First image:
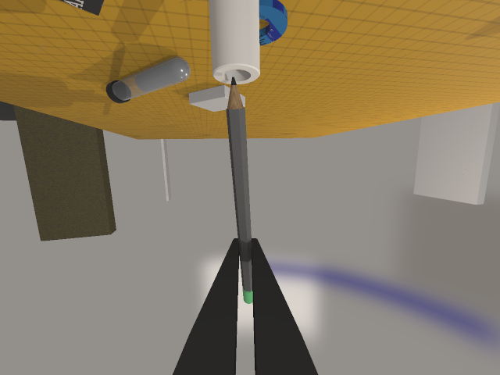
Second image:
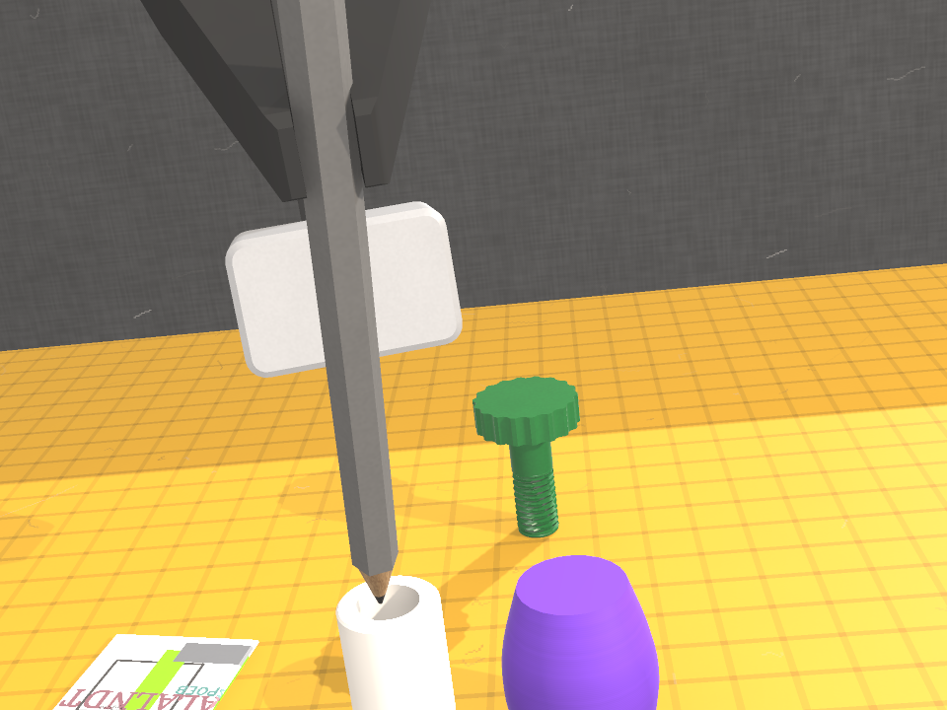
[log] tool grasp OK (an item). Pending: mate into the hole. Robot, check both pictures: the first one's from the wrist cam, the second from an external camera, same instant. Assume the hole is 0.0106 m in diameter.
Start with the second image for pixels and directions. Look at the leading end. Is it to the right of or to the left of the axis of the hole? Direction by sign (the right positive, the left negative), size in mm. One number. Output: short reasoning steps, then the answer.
Leading end at (380, 602), hole at (387, 602)
Gap along the axis ≈ 0.3 mm
Pushed straight in, it lands at (380, 603)
Its miss has a component of 7.2 px to the left
Scale that way ≈ 6.18 px/mm
Offset = 7.2 / 6.18 = 1.2 mm
=> -1.2
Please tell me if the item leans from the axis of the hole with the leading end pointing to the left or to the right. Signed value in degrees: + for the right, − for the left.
-2
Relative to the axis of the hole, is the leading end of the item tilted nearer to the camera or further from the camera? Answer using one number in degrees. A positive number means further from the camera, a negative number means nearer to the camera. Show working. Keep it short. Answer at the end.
If it were straight, the item would be seen about 59° from end-on
It's seen about 40° from end-on
Its rear end leans 59 - 40 = 19° nearer to the camera, so its leading end points further from the camera
=> 19
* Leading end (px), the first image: (233, 77)
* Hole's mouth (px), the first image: (236, 76)
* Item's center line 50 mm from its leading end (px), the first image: (241, 196)
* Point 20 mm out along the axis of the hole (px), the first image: (238, 132)
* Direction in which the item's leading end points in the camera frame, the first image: [-0.05, -0.89, -0.46]
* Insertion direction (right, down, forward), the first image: [-0.03, -0.99, -0.15]
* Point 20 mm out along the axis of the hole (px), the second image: (370, 492)
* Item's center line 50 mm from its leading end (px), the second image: (353, 365)
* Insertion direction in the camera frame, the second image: [0.11, 0.93, 0.35]
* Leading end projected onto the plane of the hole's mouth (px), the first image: (233, 76)
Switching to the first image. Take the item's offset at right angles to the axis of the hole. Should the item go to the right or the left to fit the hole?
It should go to the right.
